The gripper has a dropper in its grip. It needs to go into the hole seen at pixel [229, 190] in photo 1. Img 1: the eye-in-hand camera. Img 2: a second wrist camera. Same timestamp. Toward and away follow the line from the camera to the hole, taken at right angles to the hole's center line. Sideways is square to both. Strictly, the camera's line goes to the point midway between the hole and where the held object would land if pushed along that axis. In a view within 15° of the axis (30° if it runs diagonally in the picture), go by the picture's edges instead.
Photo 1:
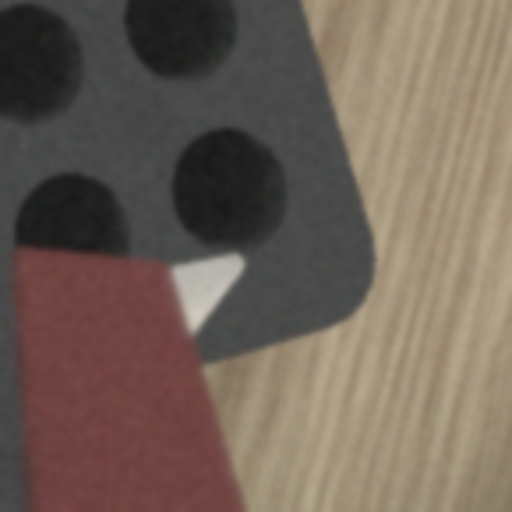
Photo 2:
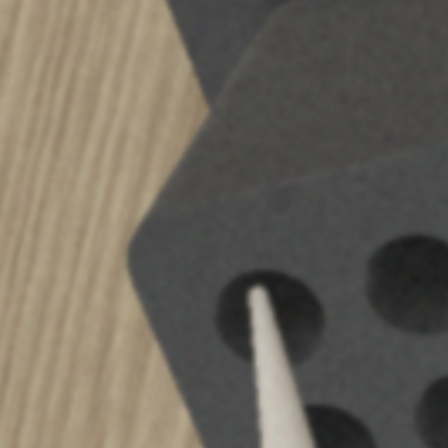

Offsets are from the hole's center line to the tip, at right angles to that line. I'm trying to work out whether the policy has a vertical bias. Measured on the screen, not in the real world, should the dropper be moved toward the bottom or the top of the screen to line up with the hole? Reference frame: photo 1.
Top
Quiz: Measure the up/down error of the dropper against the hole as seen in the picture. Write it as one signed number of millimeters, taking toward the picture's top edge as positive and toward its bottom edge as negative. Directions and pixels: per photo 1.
-4.4 mm
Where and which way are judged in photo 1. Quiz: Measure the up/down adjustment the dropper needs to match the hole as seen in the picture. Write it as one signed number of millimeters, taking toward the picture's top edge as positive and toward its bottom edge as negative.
+4.4 mm
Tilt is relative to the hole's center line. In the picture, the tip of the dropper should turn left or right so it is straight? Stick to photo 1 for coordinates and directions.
left
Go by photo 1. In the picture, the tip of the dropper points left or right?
right
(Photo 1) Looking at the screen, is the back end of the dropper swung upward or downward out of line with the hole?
upward
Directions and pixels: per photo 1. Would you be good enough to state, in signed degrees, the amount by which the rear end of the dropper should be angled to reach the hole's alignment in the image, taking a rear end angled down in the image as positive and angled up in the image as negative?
+2°
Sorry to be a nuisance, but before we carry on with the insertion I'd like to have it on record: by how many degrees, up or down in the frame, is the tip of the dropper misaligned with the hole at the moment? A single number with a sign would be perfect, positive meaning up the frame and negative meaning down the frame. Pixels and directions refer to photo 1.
-2°
